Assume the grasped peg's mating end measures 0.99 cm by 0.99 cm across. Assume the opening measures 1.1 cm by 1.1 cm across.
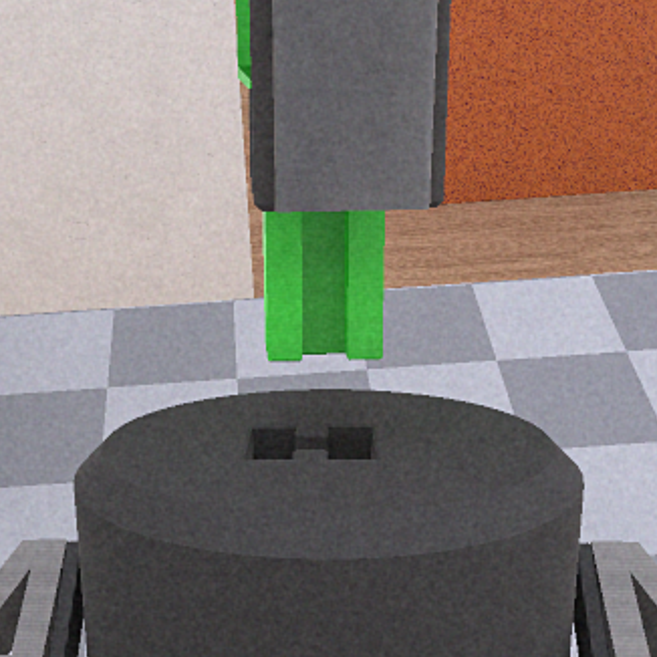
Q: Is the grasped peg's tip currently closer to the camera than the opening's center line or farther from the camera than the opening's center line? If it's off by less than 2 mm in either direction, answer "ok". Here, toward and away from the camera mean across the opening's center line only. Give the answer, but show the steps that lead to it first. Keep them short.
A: Tip at (320, 350), opening at (310, 440)
Gap along the axis ≈ 6.7 mm
Pushed straight in, it lands at (320, 421)
Its miss has a component of 19.3 px farther from the camera
Scale that way ≈ 2.89 px/mm
Offset = 19.3 / 2.89 = 6.7 mm
Answer: Farther
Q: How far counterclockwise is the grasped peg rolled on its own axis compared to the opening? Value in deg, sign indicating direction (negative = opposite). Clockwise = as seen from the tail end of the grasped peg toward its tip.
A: 5
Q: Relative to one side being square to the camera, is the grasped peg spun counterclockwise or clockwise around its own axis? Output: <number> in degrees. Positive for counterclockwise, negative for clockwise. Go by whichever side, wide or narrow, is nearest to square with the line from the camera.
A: 4
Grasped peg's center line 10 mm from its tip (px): (320, 238)
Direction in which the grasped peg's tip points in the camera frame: [0.02, 0.95, 0.31]
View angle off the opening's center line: 74°
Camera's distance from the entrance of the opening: 8.9 cm
